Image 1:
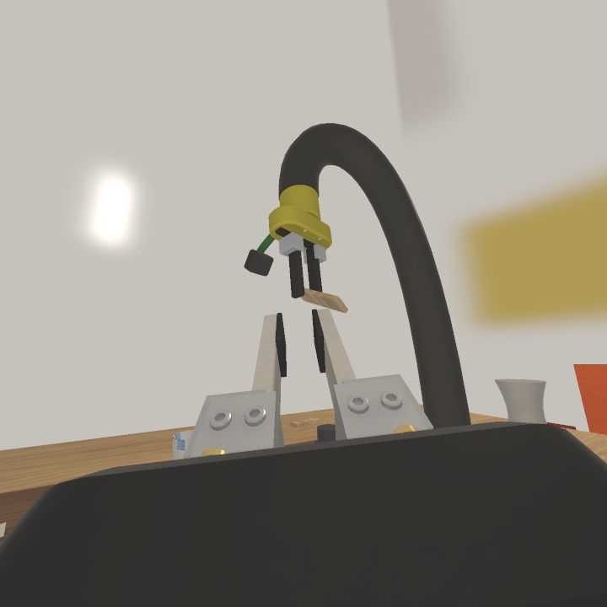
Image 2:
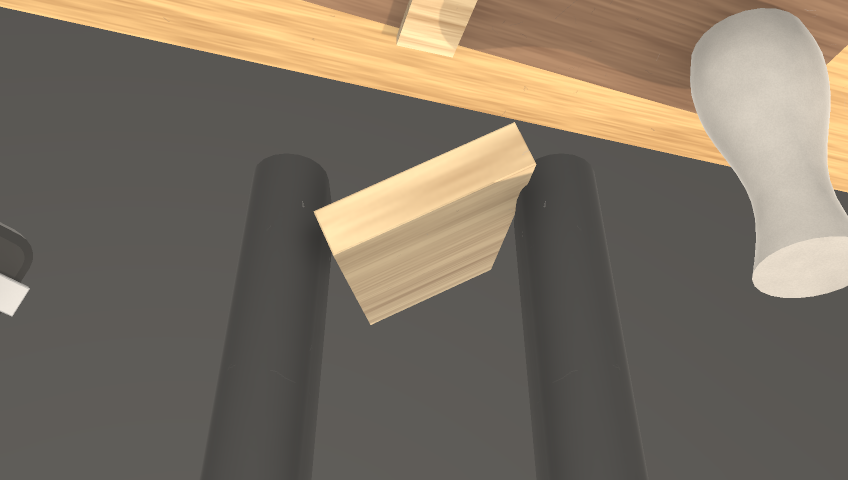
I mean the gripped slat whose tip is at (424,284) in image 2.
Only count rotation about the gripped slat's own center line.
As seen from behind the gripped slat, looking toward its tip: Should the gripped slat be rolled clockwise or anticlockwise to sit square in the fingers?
clockwise
